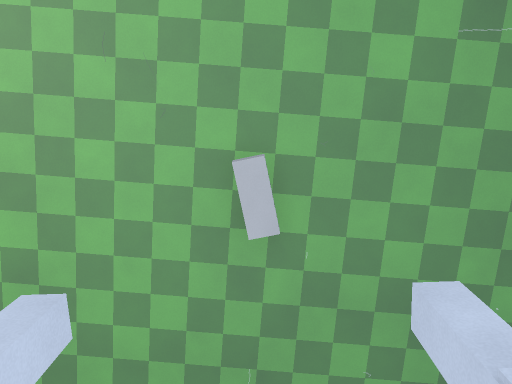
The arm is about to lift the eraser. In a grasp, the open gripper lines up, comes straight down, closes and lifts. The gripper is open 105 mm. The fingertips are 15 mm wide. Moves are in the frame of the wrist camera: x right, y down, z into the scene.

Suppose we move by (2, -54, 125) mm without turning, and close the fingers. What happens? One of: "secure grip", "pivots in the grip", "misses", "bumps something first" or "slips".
secure grip

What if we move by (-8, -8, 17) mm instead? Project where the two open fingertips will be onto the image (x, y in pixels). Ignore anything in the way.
(70, 278) and (369, 269)

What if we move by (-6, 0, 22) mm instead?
(82, 296) and (371, 287)

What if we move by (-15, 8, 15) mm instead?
(46, 324) and (349, 315)

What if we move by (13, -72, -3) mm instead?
(110, 80) and (459, 65)
